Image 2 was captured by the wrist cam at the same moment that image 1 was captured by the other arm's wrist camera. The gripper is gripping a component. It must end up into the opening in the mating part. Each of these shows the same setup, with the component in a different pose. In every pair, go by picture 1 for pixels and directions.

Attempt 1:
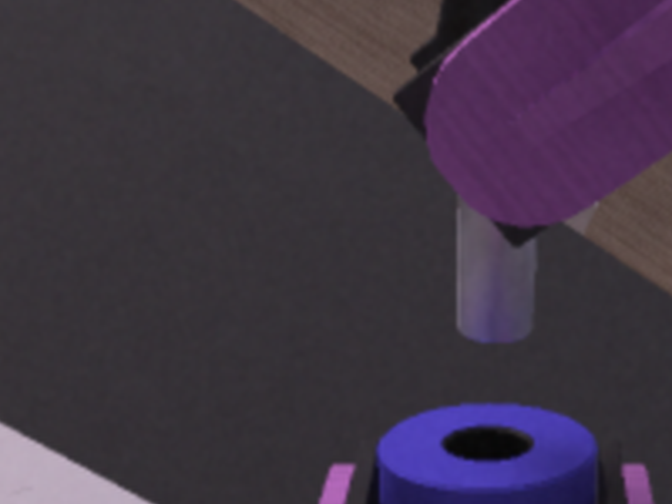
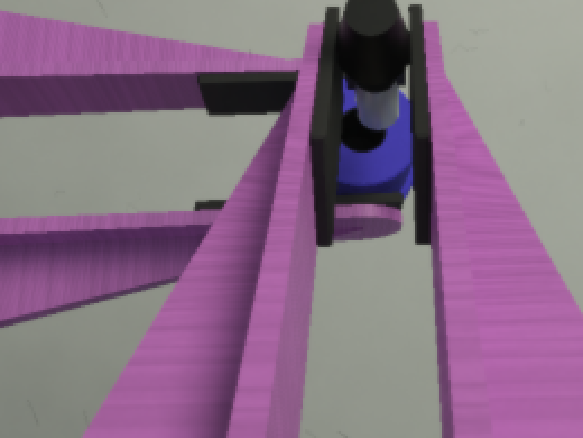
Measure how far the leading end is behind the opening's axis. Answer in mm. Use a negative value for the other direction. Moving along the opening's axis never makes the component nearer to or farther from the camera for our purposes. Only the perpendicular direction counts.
2.3

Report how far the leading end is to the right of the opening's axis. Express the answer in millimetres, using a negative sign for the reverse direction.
0.8

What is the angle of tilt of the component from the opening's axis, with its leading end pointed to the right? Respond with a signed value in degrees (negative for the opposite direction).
-2

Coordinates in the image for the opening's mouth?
[487, 443]

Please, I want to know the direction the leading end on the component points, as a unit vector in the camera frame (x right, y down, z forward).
[-0.03, 0.86, 0.50]

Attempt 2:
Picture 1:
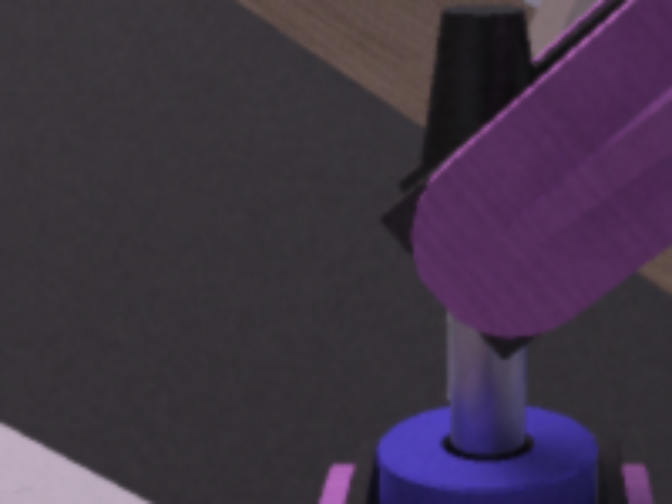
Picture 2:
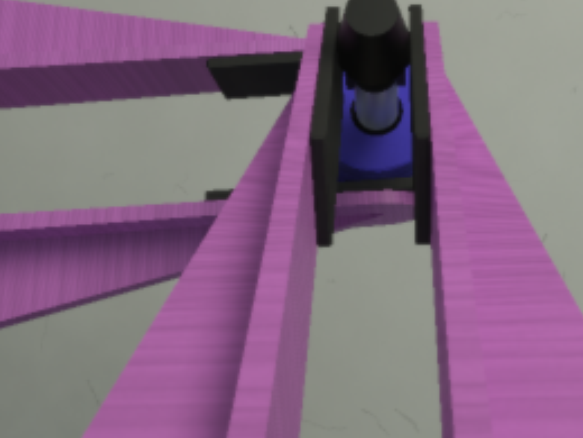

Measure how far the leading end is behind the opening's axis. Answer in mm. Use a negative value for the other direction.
0.1

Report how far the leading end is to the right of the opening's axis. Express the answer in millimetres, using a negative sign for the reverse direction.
0.0

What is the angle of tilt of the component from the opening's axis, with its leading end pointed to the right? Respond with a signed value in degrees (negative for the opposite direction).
0

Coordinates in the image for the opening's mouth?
[487, 443]

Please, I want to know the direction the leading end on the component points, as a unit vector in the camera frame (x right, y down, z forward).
[0.00, 0.91, 0.41]

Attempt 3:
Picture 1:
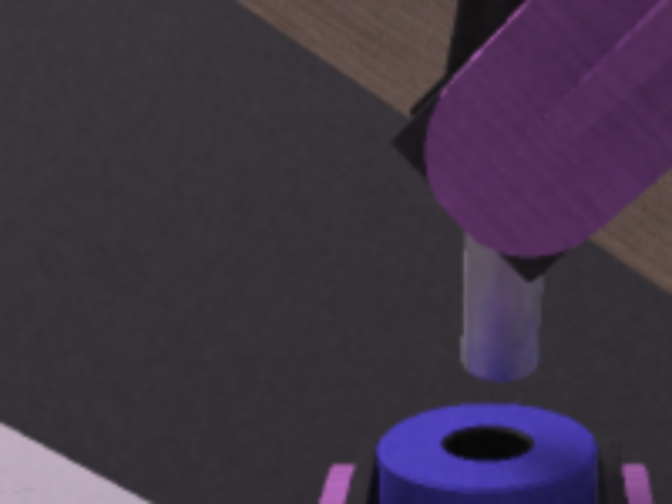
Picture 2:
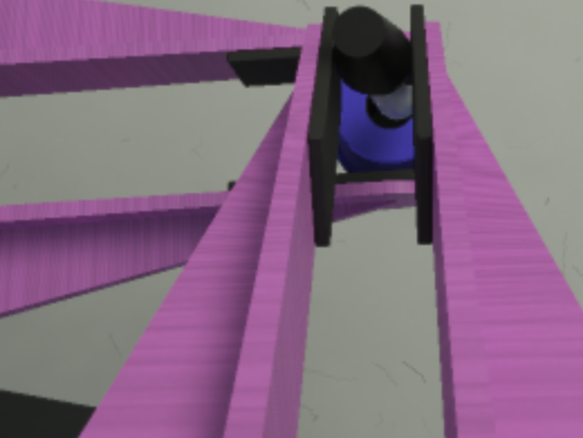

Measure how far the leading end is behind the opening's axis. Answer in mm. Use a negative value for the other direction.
1.4

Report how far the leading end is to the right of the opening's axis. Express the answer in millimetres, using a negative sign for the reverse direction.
1.4

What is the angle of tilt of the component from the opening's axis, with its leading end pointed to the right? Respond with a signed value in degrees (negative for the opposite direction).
-2

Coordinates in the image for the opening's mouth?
[487, 443]

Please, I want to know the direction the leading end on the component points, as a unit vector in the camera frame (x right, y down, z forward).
[-0.04, 0.85, 0.53]
